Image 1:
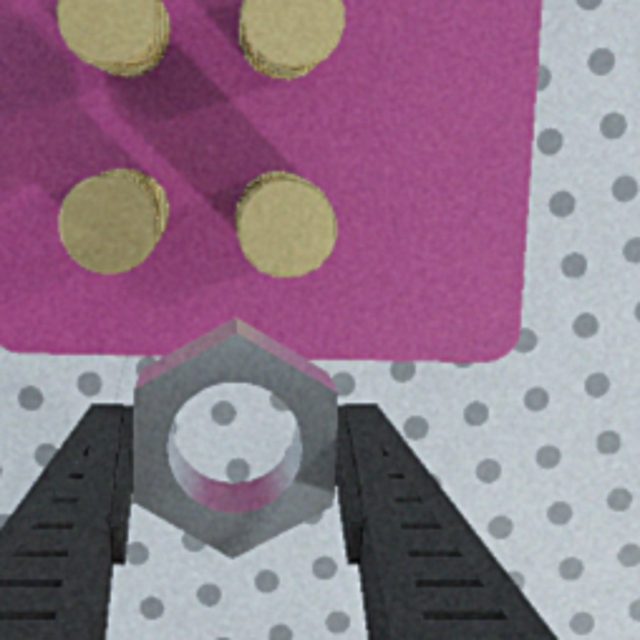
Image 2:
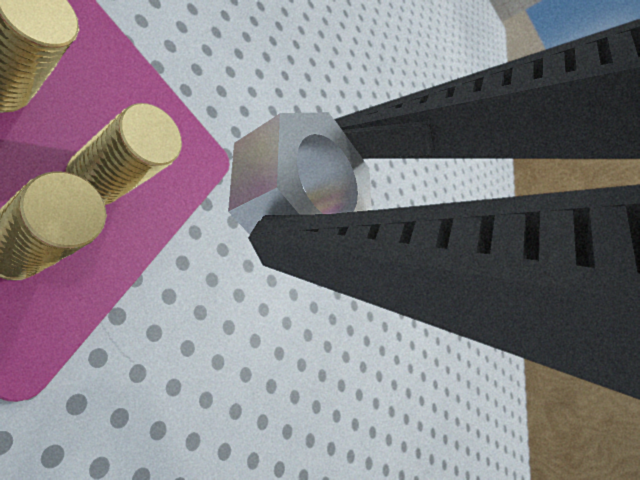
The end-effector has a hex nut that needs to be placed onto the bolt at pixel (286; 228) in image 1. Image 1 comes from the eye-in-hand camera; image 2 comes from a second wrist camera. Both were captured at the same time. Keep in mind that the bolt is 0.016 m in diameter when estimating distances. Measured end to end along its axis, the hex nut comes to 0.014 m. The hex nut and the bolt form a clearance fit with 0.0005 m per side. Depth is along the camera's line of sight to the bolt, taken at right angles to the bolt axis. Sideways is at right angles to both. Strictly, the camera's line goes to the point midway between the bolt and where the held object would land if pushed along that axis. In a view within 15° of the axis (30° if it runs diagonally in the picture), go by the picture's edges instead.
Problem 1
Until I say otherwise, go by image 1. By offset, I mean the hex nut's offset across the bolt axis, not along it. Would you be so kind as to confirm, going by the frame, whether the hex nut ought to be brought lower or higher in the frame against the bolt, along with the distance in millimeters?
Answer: Higher, 24.7 mm
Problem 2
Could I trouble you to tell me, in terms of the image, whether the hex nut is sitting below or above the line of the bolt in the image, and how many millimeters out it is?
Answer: Below, 24.7 mm
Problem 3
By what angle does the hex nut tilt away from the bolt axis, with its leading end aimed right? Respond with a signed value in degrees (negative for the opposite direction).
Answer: -1
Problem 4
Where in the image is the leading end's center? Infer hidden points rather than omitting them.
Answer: (233, 422)
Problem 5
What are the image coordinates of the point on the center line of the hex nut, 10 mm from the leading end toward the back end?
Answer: (234, 441)
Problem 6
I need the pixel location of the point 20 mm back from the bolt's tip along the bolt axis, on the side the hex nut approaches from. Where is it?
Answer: (293, 239)
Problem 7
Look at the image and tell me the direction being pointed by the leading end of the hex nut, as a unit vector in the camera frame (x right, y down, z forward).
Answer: [0.00, -0.18, 0.98]
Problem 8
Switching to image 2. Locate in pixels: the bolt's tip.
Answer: (153, 133)
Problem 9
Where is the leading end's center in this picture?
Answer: (280, 199)
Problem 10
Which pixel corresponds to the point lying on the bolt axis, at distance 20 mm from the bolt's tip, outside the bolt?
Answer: (201, 95)
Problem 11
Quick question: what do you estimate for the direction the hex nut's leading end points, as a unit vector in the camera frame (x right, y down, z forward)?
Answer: [-0.72, 0.27, 0.64]
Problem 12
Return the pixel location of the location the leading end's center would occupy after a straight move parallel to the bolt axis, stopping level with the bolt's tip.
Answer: (208, 231)
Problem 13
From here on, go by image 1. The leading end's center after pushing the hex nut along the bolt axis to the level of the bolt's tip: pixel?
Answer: (233, 382)
